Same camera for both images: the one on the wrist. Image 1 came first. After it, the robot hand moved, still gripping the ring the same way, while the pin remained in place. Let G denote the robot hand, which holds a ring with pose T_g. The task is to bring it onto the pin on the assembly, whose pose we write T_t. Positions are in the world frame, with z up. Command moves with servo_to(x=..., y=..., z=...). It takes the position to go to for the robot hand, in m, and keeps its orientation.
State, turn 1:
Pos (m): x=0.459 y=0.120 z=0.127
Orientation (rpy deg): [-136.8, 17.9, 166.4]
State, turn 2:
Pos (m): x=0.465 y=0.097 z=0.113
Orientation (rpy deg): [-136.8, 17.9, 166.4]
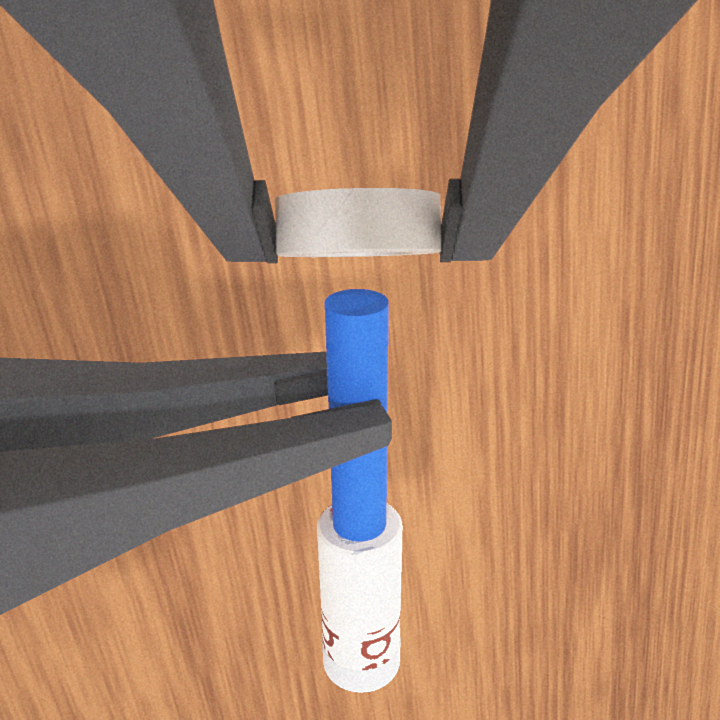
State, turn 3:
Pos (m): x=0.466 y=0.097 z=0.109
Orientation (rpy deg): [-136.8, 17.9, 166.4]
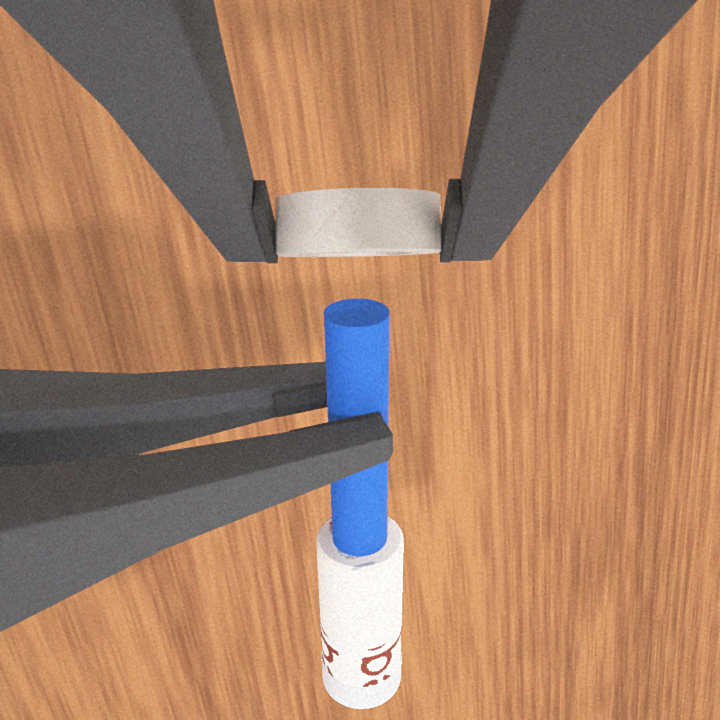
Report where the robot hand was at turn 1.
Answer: x=0.459 y=0.120 z=0.127
